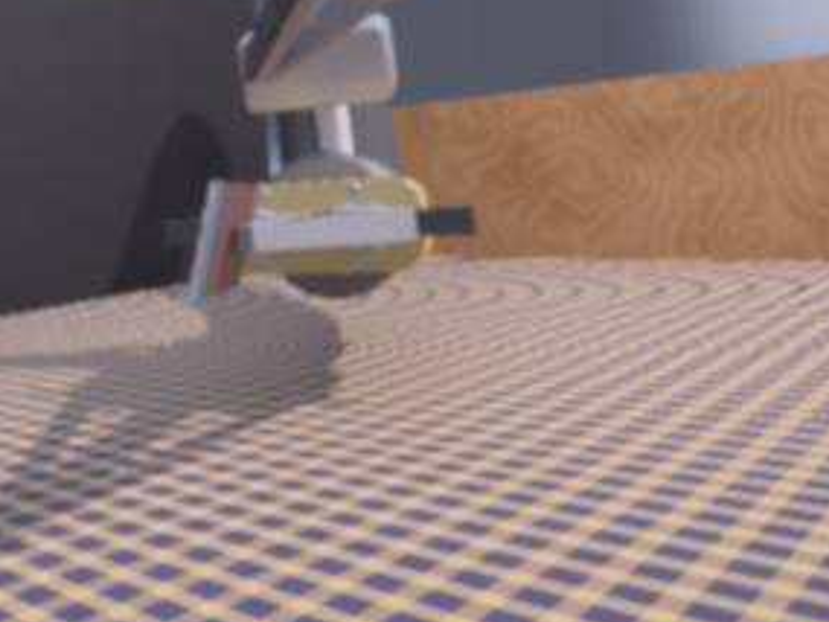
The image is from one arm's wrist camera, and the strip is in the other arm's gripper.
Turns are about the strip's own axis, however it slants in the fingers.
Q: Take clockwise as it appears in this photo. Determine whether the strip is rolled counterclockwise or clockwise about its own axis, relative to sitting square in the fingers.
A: clockwise
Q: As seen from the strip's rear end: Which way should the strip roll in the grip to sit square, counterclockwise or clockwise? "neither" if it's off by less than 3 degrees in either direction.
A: clockwise
